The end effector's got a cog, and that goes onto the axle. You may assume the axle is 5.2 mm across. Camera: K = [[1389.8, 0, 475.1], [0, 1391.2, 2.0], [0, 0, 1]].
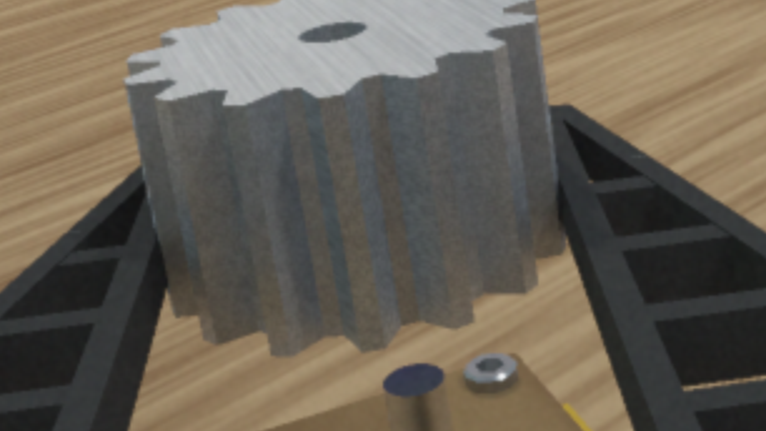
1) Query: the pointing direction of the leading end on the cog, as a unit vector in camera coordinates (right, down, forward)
[0.13, 0.96, 0.25]
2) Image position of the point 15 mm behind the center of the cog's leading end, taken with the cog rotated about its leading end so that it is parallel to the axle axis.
[341, 84]
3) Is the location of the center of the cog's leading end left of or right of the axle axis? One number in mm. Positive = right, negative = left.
-1.9
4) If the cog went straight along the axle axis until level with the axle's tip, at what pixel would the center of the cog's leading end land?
[388, 367]
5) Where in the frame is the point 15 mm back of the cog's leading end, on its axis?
[341, 84]
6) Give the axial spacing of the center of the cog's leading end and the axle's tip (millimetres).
10.5 mm
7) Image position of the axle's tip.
[413, 379]
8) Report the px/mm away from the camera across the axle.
6.1
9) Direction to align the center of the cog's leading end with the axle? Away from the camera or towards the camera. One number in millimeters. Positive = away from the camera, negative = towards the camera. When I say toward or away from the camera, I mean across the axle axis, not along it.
-2.8
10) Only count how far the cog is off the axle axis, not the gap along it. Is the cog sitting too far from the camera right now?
Yes
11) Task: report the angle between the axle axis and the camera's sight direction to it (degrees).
60.7°
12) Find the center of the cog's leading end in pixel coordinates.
[369, 254]
